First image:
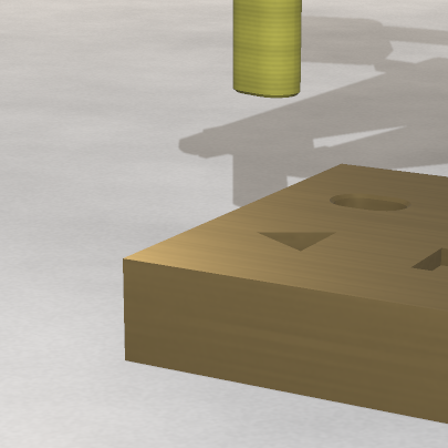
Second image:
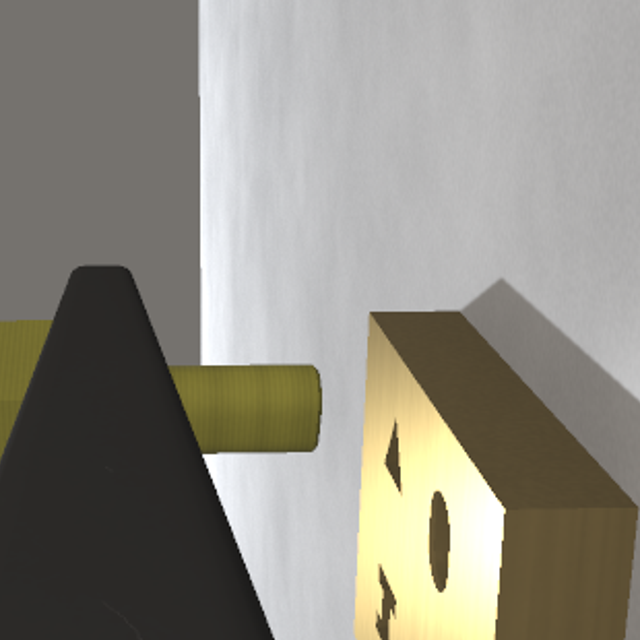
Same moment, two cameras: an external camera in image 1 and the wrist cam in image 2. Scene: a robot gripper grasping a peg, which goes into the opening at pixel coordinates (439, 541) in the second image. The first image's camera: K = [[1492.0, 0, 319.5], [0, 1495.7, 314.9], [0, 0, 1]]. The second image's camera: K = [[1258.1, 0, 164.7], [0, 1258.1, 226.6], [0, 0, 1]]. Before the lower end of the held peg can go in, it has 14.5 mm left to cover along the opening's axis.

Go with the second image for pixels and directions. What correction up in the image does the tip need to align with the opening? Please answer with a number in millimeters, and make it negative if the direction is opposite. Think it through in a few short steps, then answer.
Tip at (316, 408), opening at (439, 541)
Gap along the axis ≈ 14.5 mm
Pushed straight in, it lands at (441, 406)
Its miss has a component of 134.6 px up in the image
Scale that way ≈ 8.86 px/mm
Offset = 134.6 / 8.86 = 15.2 mm
=> -15.2

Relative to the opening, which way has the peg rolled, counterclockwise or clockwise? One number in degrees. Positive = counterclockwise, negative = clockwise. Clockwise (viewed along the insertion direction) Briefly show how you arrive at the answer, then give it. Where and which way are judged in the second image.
Across its tip, its midline runs from (312, 440) to (319, 374)
Matched to the opening, that would run from (314, 447) to (317, 368)
So it's rolled about 16° clockwise
=> -16

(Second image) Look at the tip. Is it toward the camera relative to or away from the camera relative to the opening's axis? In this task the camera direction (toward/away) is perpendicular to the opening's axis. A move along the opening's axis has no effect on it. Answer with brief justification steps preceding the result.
The second image: tip at (316, 408), opening at (439, 541)
The first image: tip at (266, 92), opening at (370, 202)
Let g be the gap along the axis, d the offset away from the second image's camera, and s the offset downward in the second image
s ≈ -15.2 mm
In the second image it looks 12.7 mm out along the axis: 0.97 g + 0.25 d + 0.01 s = 12.7
In the first image it looks 15.1 mm out along the axis: 0.97 g - 0.24 d + 0.01 s = 15.1
Solving: g = 14.5 mm, d = -4.9 mm
=> Toward
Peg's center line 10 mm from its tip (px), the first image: (267, 21)
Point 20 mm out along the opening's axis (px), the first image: (374, 61)
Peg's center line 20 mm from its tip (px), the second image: (140, 410)
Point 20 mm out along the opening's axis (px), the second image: (267, 544)
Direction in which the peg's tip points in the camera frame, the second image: [1.00, -0.01, 0.05]
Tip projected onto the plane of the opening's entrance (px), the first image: (265, 192)

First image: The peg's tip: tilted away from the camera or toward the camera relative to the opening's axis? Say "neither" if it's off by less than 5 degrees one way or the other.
neither
